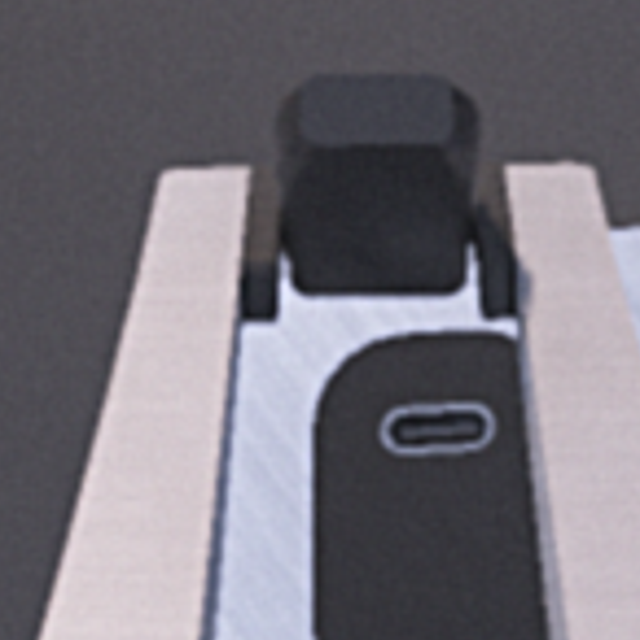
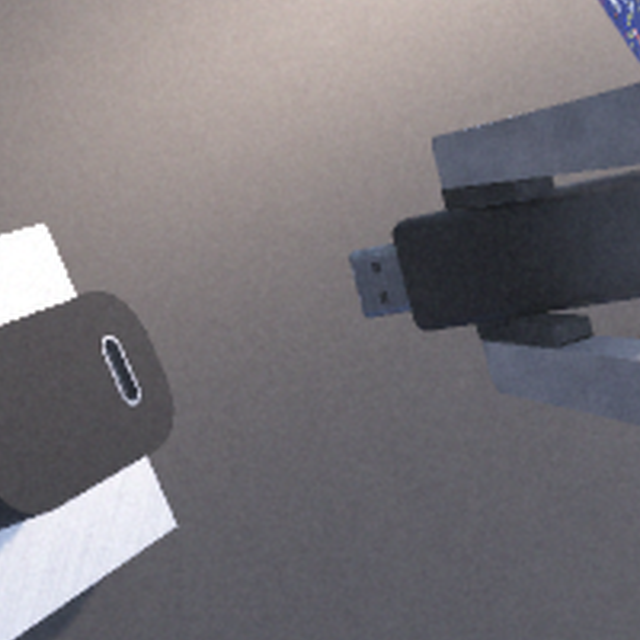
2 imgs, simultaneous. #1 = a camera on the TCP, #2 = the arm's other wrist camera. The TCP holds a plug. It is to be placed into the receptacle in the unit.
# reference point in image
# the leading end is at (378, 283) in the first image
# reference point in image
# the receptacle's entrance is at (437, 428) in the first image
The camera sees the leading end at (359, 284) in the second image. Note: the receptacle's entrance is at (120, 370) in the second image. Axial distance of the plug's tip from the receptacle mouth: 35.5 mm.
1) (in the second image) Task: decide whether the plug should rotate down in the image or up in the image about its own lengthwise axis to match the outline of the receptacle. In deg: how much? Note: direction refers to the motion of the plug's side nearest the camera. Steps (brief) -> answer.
Across its leading end, its midline runs from (350, 251) to (367, 318)
Matched to the receptacle, that would run from (350, 251) to (368, 318)
So it's rolled about 0°
So: 0°
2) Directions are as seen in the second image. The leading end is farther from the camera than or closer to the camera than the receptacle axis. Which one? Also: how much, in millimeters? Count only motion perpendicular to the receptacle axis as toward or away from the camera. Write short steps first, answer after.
The second image: leading end at (359, 284), receptacle at (120, 370)
The first image: leading end at (378, 283), receptacle at (437, 428)
Let g be the gap along the axis, d the offset away from the second image's camera, and s the offset downward in the second image
s ≈ 2.0 mm
In the second image it looks 30.2 mm out along the axis: 0.8 g + 0.61 d = 30.2
In the first image it looks 3.5 mm across the axis (right is positive): 0.62 d + 0.79 s = 3.5
Solving: g = 35.4 mm, d = 3.1 mm
So: 3.1 mm farther
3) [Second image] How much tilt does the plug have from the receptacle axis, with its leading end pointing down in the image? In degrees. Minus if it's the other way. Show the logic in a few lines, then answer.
Leading end at (359, 284)
30 mm back along its center line: (611, 238)
If it were straight, that would be at (593, 185)
The difference has a component of 55.8 px down in the image
At about 9.49 px/mm, that's 55.8 / 9.49 = 5.9 mm
Its rear end leans asin(5.9 / 30) = 11° that way, so its leading end points up in the image
So: -11
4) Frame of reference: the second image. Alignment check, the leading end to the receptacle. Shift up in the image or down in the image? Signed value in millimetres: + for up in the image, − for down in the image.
2.0
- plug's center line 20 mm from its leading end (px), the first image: (377, 205)
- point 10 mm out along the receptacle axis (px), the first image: (416, 402)
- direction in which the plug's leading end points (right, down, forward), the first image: [-0.01, 0.33, 0.94]
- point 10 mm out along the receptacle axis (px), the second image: (177, 345)
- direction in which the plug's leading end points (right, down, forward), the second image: [-0.79, 0.20, 0.57]
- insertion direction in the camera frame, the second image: [-0.73, 0.39, 0.56]
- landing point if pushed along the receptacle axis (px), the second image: (139, 378)
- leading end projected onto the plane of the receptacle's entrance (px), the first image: (460, 393)
